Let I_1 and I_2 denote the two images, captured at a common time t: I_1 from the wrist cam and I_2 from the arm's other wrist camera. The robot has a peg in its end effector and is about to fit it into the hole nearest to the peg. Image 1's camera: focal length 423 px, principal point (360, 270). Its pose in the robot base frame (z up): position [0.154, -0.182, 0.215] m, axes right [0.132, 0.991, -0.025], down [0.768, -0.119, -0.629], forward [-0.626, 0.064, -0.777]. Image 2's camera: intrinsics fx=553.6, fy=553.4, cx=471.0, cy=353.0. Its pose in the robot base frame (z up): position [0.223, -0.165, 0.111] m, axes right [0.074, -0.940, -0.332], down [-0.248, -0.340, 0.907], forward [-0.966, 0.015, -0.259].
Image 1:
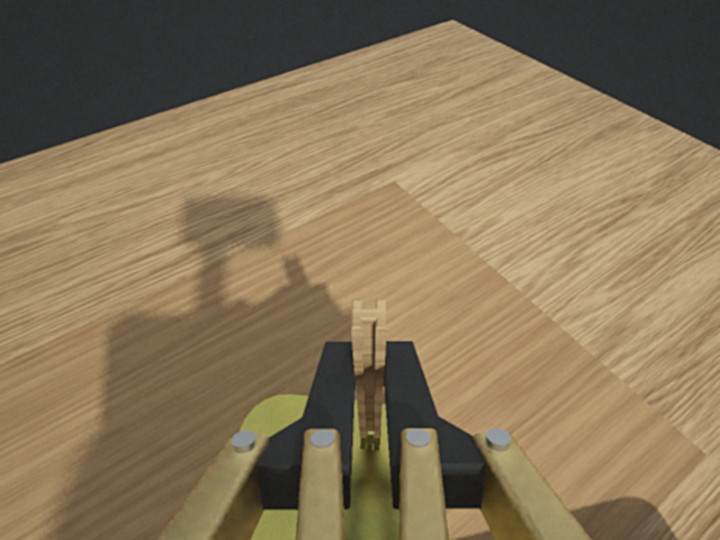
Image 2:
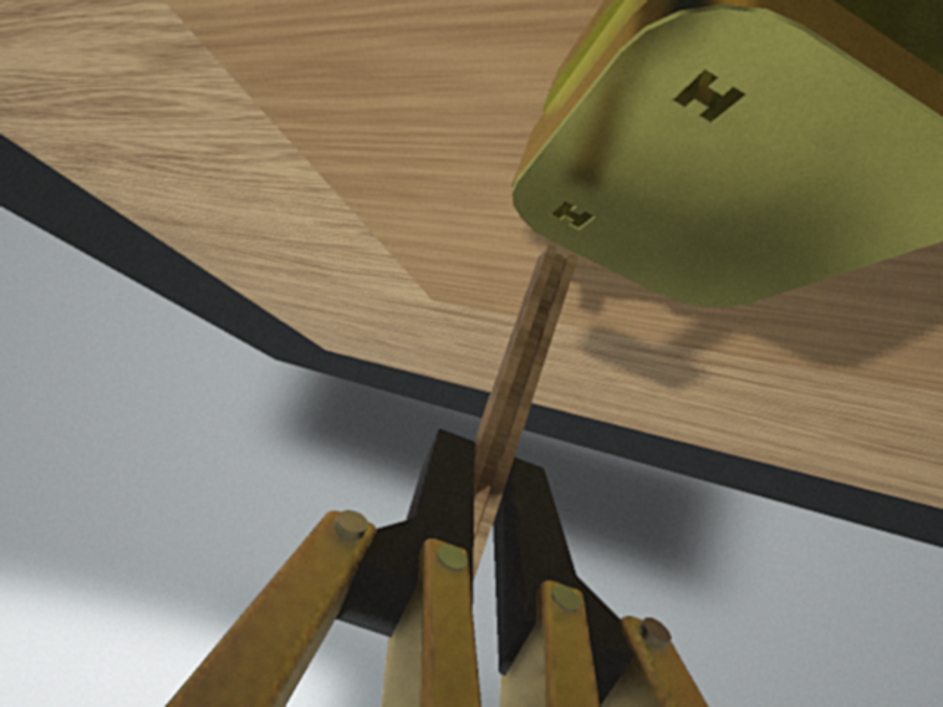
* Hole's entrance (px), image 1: (370, 438)
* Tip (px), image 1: (369, 427)
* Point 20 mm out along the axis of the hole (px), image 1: (370, 422)
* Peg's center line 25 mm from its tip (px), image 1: (369, 404)
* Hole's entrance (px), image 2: (572, 215)
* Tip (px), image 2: (558, 256)
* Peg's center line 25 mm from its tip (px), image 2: (527, 346)
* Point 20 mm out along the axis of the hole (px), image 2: (548, 285)
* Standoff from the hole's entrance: 1.14 cm
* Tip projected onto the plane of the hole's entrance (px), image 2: (571, 217)
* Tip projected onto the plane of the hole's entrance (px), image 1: (370, 436)
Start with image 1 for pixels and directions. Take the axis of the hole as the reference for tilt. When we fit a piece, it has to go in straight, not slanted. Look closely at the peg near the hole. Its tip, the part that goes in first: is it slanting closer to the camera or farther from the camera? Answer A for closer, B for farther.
B
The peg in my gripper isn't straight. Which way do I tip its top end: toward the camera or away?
Away from the camera.
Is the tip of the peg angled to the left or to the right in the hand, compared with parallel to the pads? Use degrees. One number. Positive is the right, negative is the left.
0
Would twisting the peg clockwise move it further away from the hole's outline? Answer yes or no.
No
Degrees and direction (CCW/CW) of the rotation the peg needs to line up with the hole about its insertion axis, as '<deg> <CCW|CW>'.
6 CW
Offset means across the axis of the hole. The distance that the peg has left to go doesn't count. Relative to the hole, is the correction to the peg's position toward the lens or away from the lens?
Toward the lens
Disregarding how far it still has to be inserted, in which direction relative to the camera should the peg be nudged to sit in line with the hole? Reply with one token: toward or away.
toward
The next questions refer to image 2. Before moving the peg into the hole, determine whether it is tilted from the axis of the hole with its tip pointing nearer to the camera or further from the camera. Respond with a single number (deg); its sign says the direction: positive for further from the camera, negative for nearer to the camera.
2
